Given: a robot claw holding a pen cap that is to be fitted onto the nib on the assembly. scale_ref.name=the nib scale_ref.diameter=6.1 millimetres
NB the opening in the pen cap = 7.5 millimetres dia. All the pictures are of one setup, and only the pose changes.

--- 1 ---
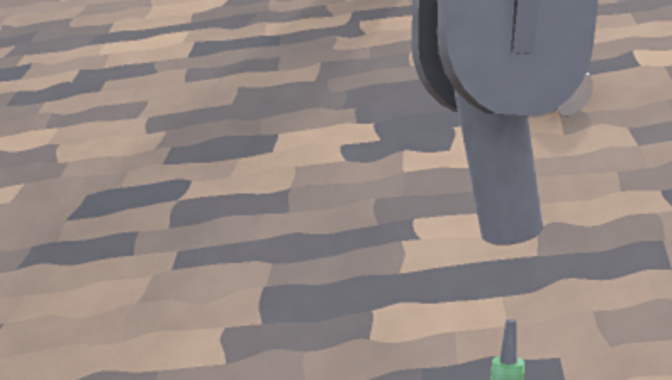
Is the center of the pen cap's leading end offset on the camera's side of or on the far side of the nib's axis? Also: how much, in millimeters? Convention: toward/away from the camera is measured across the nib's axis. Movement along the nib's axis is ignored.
far side, 1.5 mm
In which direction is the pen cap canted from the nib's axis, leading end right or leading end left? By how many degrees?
right, 12.0°
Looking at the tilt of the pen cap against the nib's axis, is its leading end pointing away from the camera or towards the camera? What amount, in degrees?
away, 14.4°

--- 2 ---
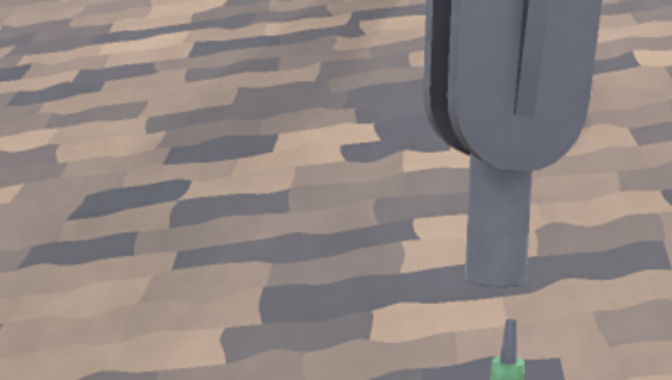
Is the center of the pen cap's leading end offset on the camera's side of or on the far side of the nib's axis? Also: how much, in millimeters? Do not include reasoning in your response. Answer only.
far side, 1.9 mm
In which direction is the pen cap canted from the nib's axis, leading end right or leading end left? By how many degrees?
right, 1.0°
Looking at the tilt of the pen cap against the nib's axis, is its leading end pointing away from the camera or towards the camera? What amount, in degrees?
towards, 3.1°

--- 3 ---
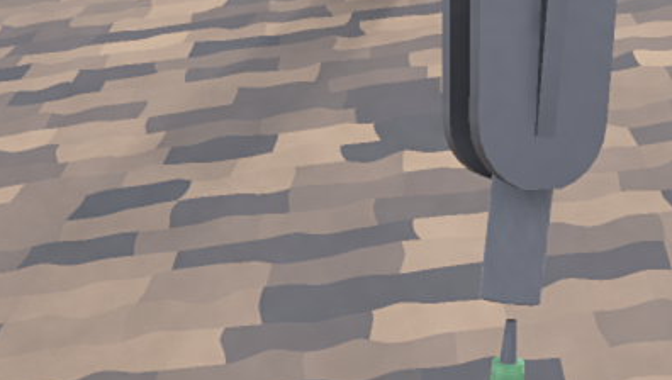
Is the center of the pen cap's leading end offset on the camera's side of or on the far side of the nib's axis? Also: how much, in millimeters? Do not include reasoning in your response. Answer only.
far side, 1.3 mm
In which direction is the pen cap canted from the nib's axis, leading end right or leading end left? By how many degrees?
left, 2.4°
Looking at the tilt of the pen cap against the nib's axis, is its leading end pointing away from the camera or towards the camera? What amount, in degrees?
towards, 9.9°
